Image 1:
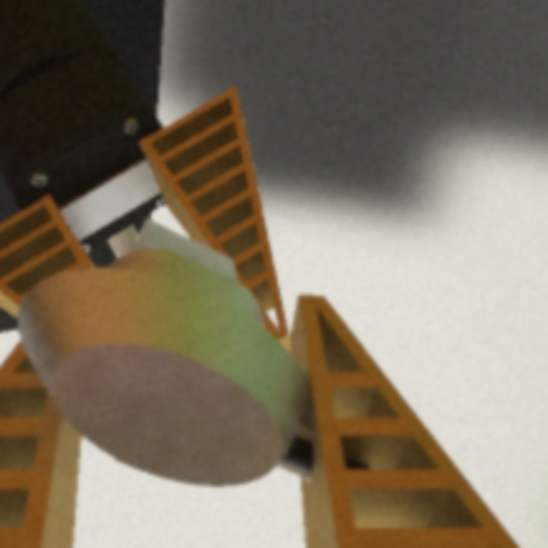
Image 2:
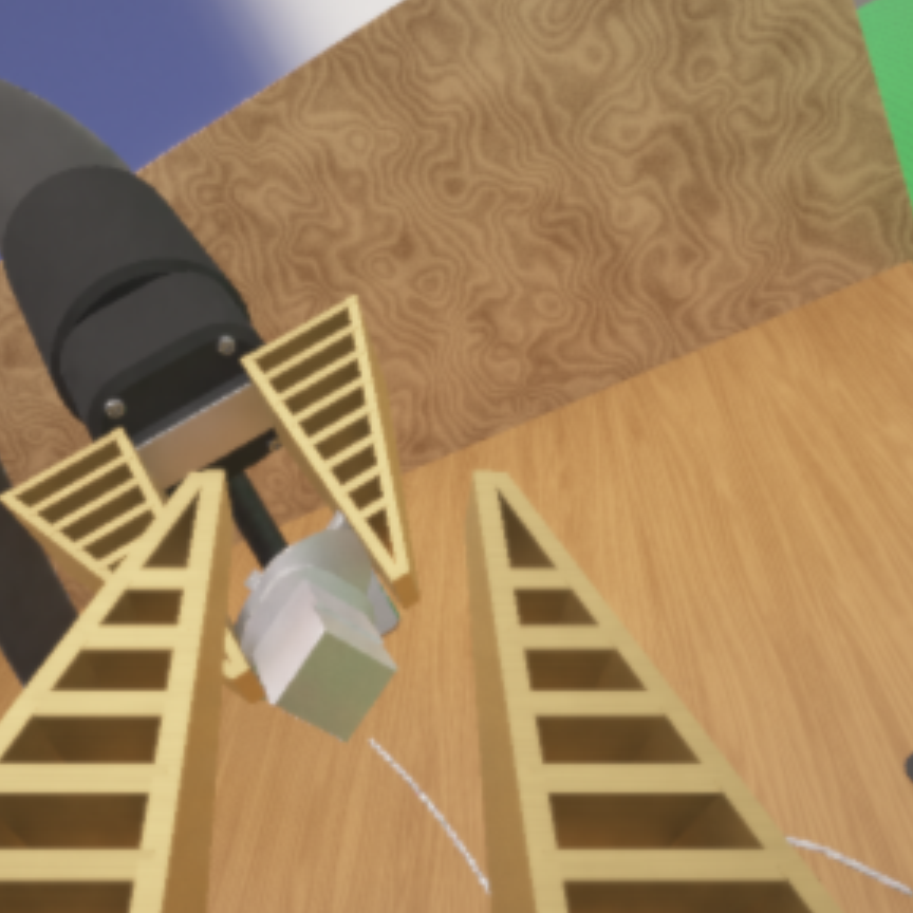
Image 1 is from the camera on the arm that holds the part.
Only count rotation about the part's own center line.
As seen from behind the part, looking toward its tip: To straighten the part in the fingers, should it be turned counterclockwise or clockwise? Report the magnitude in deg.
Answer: 27° counterclockwise
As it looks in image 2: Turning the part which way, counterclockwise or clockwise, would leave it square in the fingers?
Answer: clockwise
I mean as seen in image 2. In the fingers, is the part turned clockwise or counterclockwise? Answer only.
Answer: counterclockwise
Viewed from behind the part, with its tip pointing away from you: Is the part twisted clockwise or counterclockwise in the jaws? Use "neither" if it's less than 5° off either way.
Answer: clockwise
